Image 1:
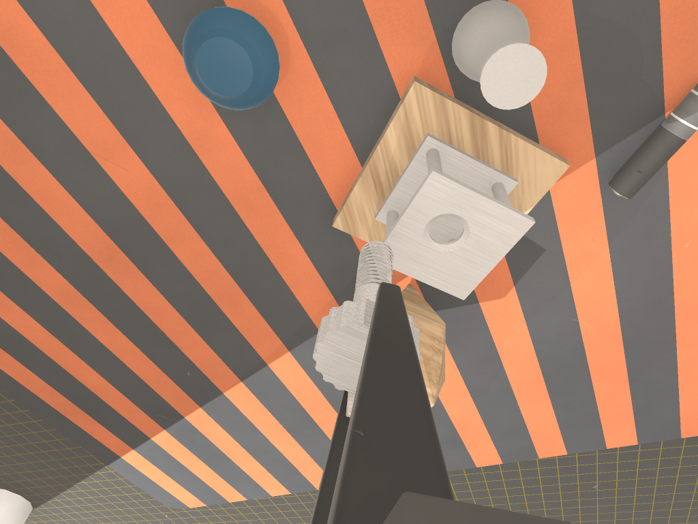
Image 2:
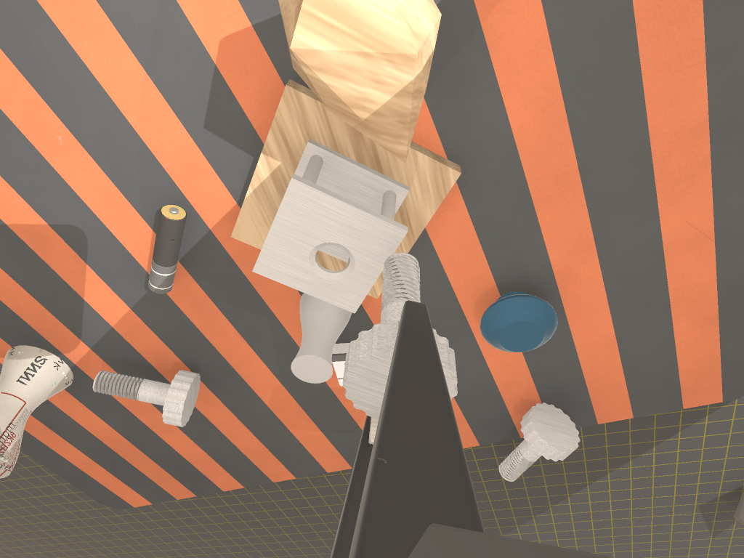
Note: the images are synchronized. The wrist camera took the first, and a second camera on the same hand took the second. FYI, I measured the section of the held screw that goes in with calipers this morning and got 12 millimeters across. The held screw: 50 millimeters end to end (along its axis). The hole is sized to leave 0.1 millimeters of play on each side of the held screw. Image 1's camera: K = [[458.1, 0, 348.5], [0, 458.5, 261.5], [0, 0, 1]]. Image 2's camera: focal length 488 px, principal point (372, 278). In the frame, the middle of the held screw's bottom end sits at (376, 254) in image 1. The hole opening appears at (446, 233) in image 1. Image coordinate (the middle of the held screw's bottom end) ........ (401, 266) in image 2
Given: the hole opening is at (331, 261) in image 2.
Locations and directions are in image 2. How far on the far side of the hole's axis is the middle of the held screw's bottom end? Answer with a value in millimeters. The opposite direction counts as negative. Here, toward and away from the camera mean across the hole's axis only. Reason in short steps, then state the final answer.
Image 2: tip at (401, 266), hole at (331, 261)
Image 1: tip at (376, 254), hole at (446, 233)
Let g be the gap along the axis, d the offset away from image 2's camera, and s the offset to the right in image 2
s ≈ 23.5 mm
In image 2 it looks -4.0 mm out along the axis: 0.61 g + 0.79 d - 0.09 s = -4.0
In image 1 it looks 3.4 mm out along the axis: 0.58 g - 0.76 d - 0.3 s = 3.4
Solving: g = 7.4 mm, d = -8.1 mm
Answer: -8.1
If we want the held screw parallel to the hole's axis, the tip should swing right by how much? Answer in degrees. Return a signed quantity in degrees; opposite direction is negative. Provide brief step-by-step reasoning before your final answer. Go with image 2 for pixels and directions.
Tip at (401, 266)
20 mm back along its center line: (400, 307)
If it were straight, that would be at (399, 306)
The difference has a component of 1.9 px right
At about 3.37 px/mm, that's 1.9 / 3.37 = 0.6 mm
Its rear end leans asin(0.6 / 20) = 2° that way, so its tip points left
Answer: 2
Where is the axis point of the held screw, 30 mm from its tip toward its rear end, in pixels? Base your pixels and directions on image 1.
(371, 312)
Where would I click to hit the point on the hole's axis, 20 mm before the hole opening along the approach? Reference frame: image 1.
(452, 268)
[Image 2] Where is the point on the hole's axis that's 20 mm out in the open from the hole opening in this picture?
(322, 299)
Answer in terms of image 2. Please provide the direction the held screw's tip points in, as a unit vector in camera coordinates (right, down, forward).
[0.05, -0.64, 0.77]
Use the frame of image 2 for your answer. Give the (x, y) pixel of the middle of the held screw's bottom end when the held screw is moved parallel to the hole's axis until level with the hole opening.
(402, 252)
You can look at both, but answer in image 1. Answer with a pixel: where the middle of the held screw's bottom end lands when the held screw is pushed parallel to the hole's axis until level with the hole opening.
(377, 241)
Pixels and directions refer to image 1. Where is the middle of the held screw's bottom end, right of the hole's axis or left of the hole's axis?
left
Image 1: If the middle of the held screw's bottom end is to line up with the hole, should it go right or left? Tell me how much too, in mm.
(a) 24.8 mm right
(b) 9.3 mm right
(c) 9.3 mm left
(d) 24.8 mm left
a
